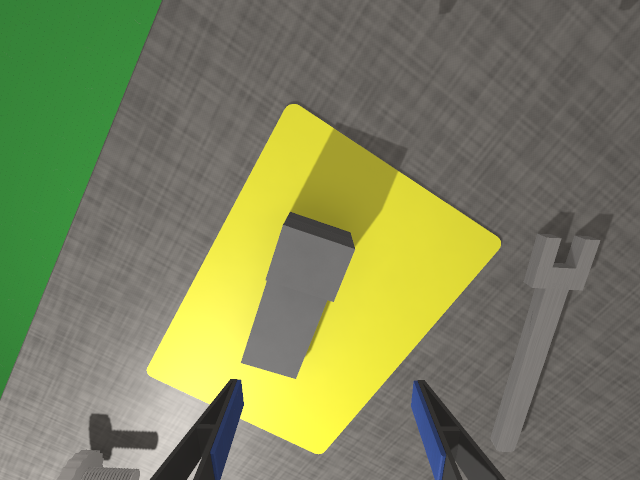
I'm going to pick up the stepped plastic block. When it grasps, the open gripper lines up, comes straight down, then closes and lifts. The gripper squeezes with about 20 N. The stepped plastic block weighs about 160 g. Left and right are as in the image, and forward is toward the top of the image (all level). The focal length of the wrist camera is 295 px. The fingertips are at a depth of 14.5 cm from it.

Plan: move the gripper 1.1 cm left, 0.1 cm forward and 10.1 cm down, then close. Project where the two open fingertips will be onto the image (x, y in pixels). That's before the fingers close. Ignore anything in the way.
(262, 292) and (363, 292)

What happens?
A finger catches its edge, and pushes it aside.

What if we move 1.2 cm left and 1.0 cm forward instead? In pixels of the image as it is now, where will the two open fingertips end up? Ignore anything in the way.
(217, 374) and (389, 375)

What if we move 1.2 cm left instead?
(219, 391) and (387, 392)

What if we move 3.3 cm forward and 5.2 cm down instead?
(260, 284) and (394, 283)

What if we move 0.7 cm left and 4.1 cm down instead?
(249, 340) and (382, 340)
